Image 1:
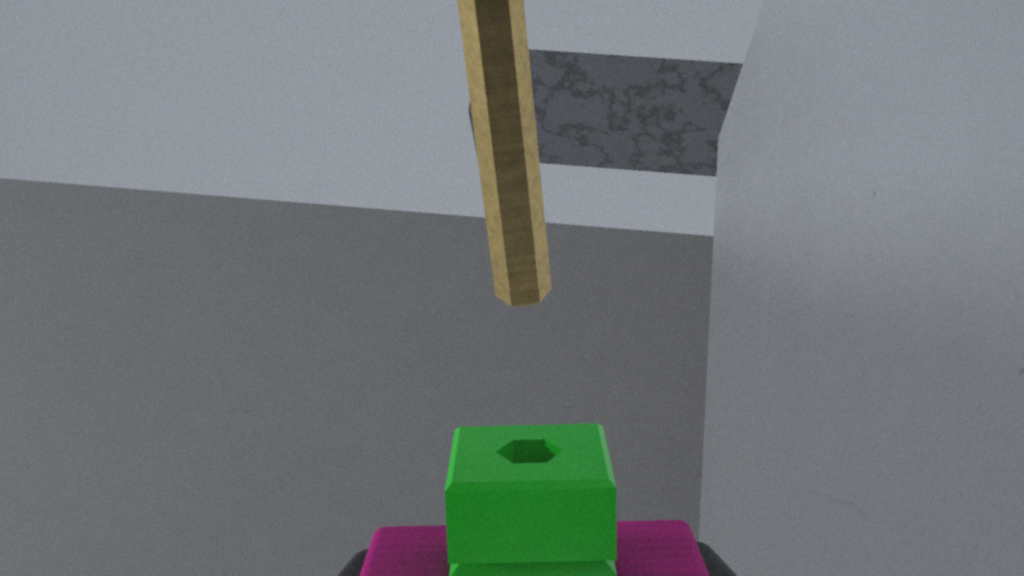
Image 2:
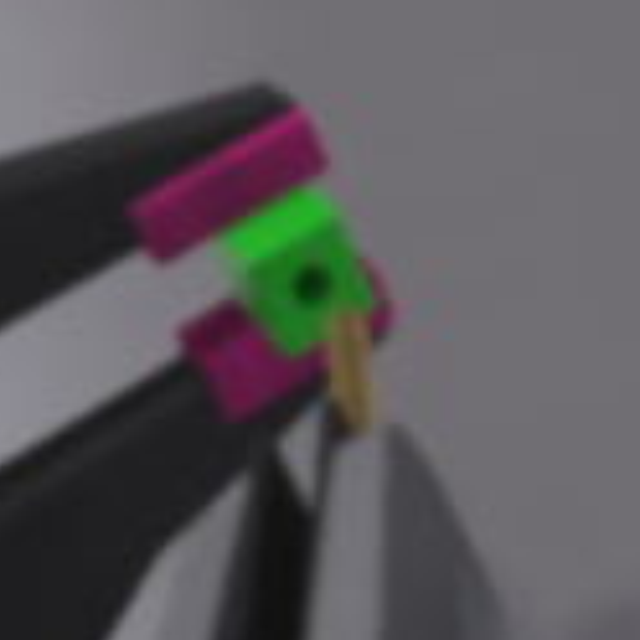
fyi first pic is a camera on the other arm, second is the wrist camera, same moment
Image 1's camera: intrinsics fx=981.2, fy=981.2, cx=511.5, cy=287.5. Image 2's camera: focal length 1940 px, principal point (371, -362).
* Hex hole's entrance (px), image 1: (529, 450)
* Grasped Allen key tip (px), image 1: (523, 295)
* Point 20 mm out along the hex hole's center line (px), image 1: (520, 133)
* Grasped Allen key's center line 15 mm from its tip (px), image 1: (496, 52)
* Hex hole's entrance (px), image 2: (312, 285)
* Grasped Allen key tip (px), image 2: (345, 323)
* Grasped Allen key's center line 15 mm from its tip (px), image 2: (353, 397)
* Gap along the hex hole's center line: 10 mm
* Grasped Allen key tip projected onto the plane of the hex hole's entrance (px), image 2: (309, 286)
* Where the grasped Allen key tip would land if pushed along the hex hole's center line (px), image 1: (528, 452)
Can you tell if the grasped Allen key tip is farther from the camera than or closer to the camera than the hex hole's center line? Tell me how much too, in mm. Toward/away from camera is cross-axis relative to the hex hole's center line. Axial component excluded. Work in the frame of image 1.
0 mm
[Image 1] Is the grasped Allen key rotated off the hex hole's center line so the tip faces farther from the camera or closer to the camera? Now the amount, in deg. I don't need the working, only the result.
Farther, 16°
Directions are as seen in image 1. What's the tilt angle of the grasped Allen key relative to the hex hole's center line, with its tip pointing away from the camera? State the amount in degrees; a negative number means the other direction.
16
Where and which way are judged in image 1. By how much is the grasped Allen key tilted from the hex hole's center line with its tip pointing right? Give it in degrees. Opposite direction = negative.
4
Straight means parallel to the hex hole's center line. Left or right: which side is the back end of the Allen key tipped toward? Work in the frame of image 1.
Left
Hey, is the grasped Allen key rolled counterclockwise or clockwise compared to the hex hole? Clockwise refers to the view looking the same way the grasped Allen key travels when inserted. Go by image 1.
Counterclockwise
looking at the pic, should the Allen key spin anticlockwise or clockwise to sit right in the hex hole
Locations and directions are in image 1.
clockwise
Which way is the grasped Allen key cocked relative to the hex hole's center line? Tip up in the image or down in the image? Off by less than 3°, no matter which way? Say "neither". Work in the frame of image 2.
neither
